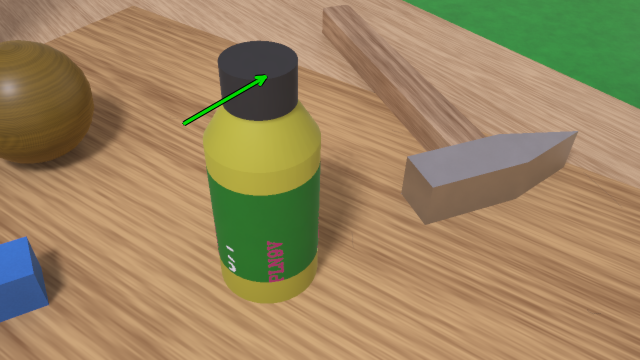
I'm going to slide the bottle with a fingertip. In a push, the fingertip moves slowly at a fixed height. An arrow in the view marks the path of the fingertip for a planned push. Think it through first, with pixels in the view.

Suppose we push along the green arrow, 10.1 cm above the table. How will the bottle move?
Center of mass: (265, 190)
Path: (184, 123) to (265, 77)
The push is 10.1 cm up, and the edge of the base is 2.3 cm past the center of mass.
Tipping takes table friction over about 0.2, and most tables have more.
Answer: It starts to tip over.
